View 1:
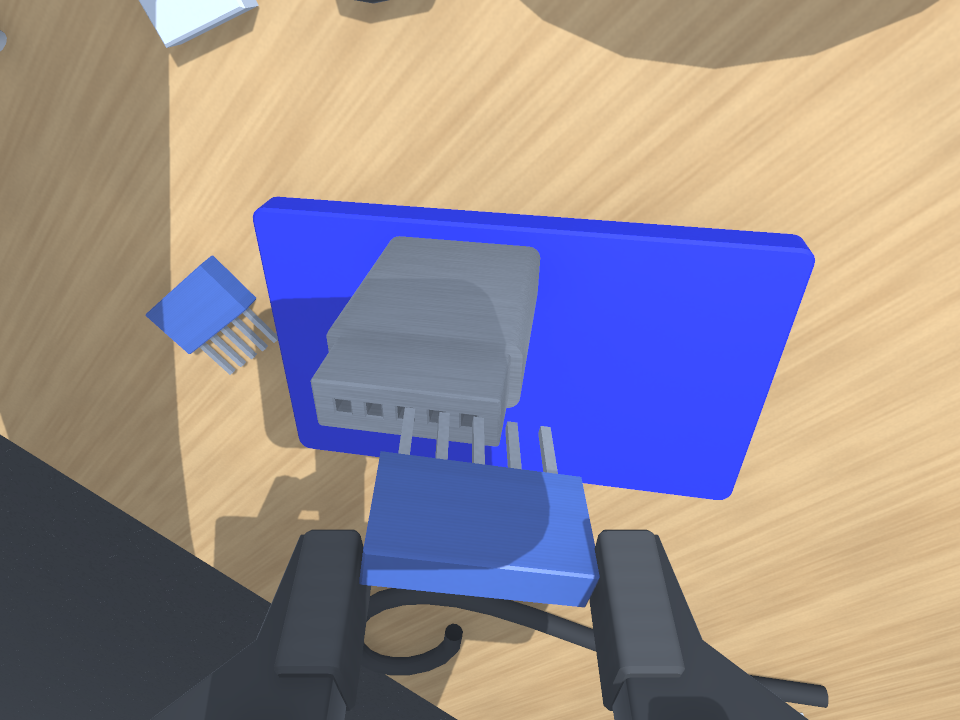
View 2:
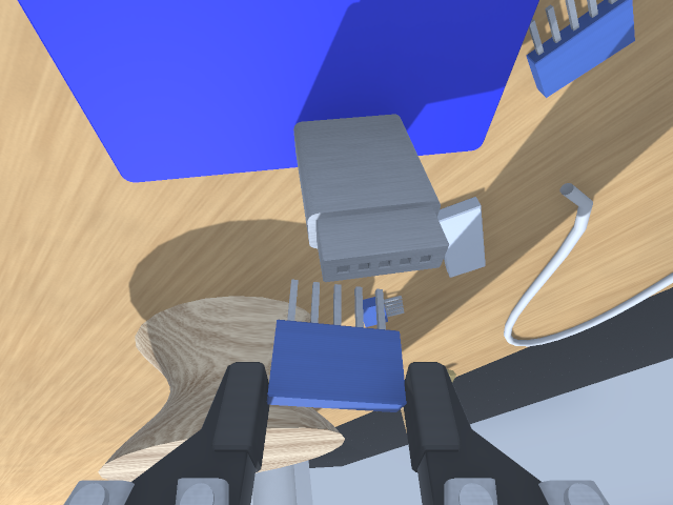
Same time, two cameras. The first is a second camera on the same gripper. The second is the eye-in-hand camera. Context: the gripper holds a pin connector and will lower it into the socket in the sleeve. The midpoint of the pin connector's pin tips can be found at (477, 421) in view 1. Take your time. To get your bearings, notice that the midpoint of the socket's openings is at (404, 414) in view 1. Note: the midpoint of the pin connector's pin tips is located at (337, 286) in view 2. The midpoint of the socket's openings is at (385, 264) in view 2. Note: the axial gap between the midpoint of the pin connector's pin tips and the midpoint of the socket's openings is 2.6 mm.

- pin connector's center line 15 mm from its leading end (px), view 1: (478, 499)
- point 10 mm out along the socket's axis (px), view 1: (386, 459)
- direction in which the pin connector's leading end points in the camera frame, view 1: [-0.01, -0.57, 0.82]
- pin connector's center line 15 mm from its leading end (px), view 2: (336, 346)
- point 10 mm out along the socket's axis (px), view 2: (396, 300)
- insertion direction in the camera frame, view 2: [-0.16, -0.79, 0.60]
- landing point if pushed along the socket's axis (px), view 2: (335, 276)
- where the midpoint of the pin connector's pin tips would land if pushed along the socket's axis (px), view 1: (480, 409)

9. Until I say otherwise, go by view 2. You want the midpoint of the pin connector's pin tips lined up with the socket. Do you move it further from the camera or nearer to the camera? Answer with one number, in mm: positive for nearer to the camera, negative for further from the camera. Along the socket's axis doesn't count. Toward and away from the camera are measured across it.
0.3

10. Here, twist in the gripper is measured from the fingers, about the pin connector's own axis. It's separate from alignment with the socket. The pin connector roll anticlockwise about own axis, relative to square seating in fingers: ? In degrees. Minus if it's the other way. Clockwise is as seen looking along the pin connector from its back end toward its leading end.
-11

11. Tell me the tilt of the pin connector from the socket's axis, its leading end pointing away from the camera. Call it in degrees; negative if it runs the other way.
2

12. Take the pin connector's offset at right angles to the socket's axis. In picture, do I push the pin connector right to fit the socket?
Yes

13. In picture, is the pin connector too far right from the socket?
No

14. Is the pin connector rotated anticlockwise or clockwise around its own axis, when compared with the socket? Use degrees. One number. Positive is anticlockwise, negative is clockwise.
-10

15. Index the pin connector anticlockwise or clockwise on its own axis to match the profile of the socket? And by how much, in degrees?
10° anticlockwise

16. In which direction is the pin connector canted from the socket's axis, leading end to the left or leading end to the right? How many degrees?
10° right

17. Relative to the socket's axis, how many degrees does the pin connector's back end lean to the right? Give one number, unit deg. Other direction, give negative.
-10
